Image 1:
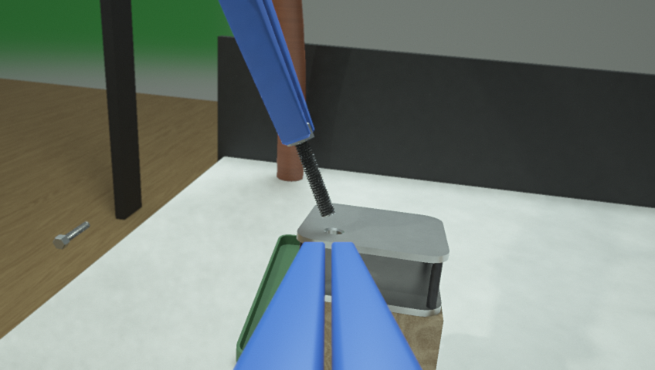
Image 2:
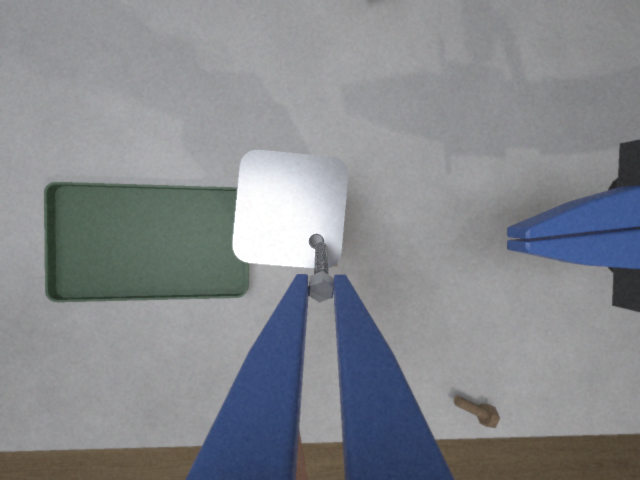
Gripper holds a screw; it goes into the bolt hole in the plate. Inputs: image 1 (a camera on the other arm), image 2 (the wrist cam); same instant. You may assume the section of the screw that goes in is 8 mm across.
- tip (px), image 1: [328, 214]
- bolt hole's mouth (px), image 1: [334, 231]
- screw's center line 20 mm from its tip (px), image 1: [314, 178]
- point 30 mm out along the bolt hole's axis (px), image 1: [340, 174]
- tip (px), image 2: [321, 247]
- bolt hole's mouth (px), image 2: [316, 241]
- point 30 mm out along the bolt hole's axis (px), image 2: [316, 242]
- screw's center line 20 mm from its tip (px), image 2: [321, 263]
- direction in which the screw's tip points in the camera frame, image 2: [0.01, -0.44, 0.90]
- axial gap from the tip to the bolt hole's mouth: 9.3 mm
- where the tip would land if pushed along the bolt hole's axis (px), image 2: [321, 246]
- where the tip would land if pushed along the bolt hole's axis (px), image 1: [326, 232]
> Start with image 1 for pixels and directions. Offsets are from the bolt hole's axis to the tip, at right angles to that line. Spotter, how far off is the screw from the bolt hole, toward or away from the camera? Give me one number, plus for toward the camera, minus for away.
+3.1 mm
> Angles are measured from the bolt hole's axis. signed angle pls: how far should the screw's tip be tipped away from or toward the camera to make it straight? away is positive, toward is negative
+2°
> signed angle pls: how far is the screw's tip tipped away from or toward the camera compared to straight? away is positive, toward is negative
-2°
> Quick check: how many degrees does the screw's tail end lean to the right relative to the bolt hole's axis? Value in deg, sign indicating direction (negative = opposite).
-26
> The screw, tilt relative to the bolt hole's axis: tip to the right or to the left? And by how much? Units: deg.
26° right
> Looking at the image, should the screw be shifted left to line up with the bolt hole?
No
